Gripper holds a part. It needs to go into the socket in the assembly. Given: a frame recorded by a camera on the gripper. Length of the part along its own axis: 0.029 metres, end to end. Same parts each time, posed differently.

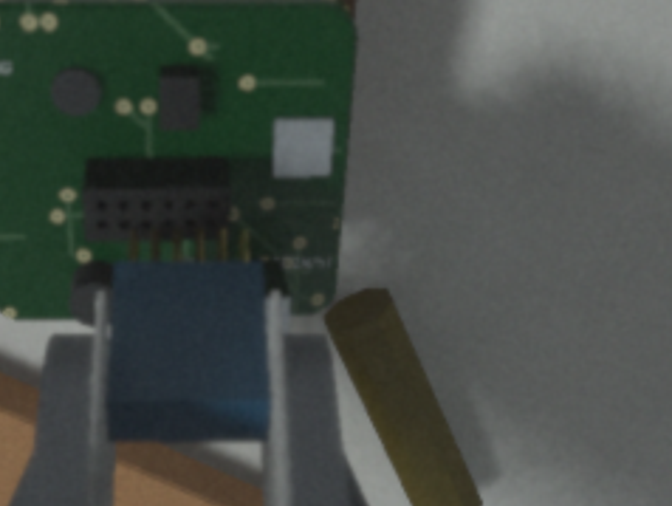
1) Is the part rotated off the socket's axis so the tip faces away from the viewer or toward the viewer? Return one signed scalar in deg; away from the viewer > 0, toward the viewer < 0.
-9
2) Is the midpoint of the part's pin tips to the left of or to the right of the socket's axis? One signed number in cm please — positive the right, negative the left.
+0.4

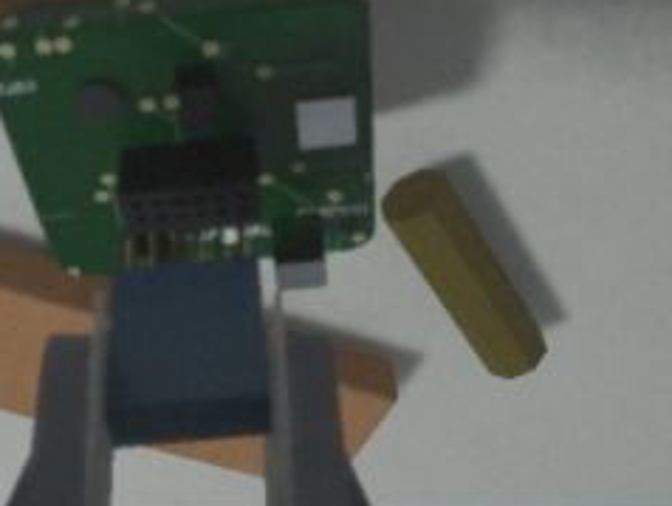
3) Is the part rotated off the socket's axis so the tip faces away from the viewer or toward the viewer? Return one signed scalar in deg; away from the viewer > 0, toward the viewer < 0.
+9
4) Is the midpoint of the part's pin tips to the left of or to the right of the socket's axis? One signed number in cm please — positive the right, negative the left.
0.0

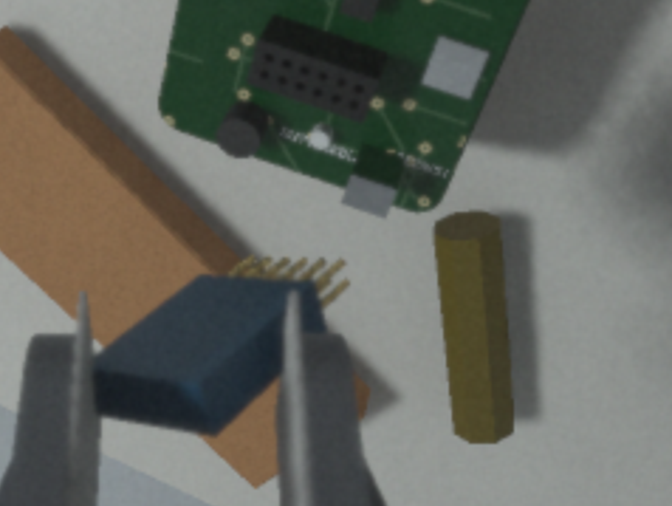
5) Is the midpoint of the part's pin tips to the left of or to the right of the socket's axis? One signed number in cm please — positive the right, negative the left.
+0.7

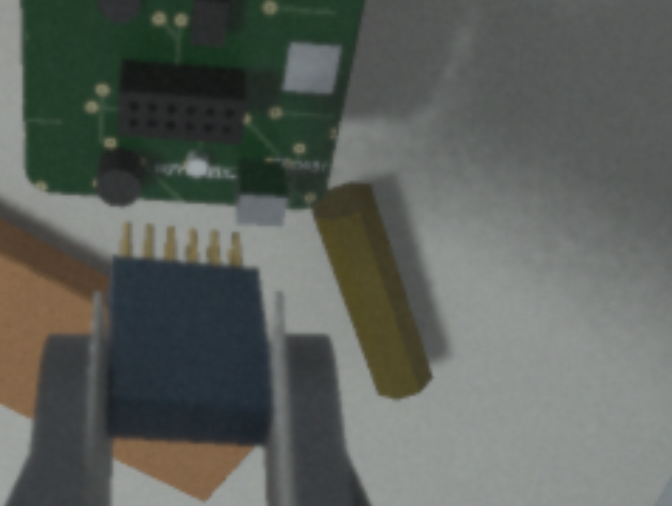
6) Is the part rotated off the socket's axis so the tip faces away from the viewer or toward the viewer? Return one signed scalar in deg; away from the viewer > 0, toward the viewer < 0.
-1
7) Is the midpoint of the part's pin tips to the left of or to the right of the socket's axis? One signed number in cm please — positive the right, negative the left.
0.0

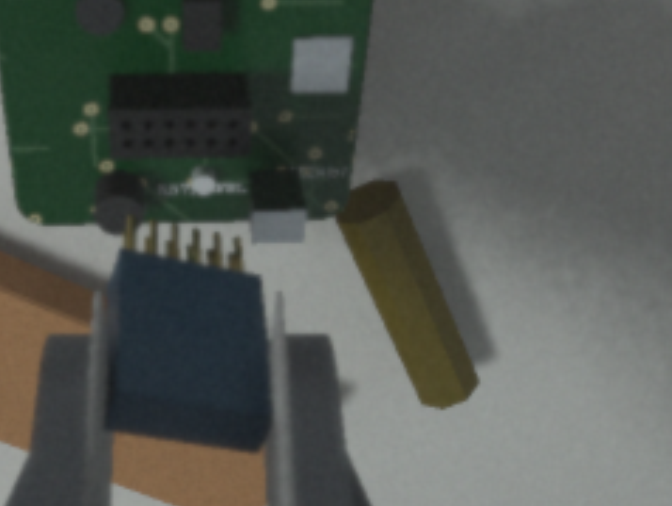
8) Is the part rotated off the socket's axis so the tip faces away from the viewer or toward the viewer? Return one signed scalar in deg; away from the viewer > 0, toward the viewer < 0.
-1
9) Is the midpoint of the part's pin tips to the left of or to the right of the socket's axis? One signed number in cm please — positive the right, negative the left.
0.0

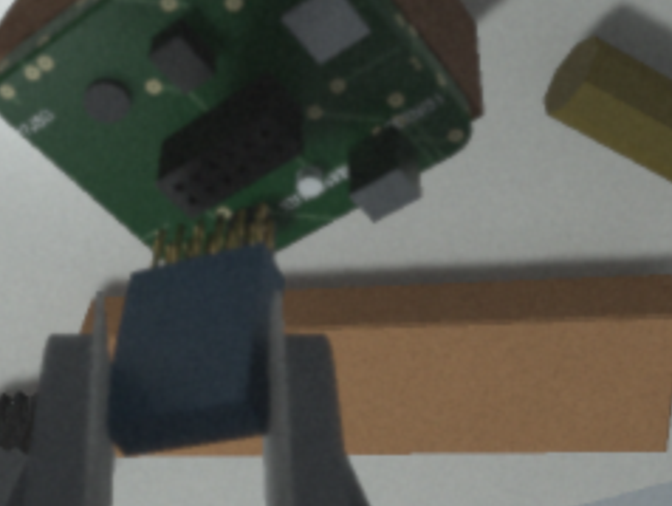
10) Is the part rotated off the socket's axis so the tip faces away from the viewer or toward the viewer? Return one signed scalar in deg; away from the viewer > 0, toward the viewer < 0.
-4
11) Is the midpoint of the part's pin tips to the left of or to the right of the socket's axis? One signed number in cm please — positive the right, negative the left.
-0.1

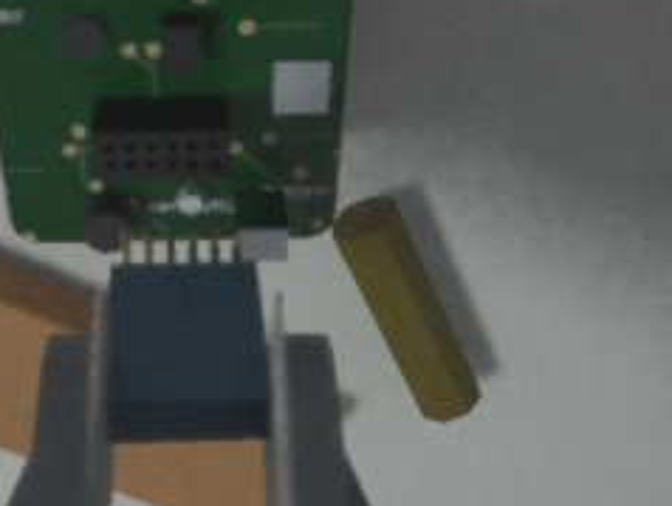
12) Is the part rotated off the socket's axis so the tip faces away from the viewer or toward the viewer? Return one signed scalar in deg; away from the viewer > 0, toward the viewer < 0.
0
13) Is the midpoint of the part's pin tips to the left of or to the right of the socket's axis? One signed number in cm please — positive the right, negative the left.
+0.3

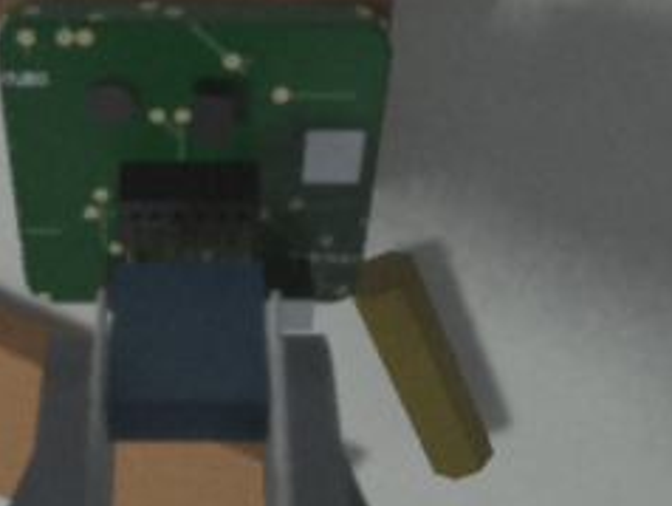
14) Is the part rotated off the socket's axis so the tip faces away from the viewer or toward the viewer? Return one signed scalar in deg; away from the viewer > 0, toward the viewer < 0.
0
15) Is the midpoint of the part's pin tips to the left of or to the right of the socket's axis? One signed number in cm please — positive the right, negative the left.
0.0
